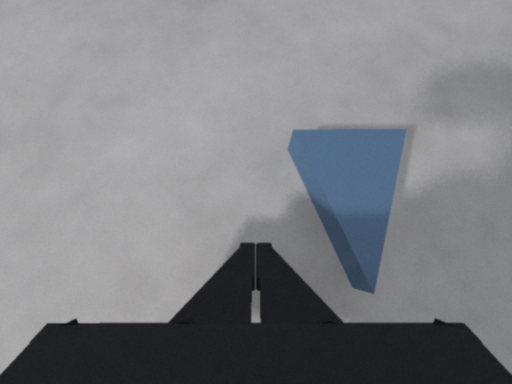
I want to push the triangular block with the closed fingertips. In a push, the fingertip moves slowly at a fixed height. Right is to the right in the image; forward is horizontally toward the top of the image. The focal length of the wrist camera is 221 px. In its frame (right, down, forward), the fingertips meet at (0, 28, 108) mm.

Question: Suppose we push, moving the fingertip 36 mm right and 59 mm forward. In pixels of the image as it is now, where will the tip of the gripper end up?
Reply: (318, 142)

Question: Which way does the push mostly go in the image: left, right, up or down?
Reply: up

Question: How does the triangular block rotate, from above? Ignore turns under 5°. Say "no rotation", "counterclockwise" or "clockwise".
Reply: clockwise

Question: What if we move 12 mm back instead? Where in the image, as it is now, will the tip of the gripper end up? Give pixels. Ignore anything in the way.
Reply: (255, 274)

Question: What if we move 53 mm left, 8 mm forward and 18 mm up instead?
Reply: (131, 226)

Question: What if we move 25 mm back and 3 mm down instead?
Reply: (255, 302)
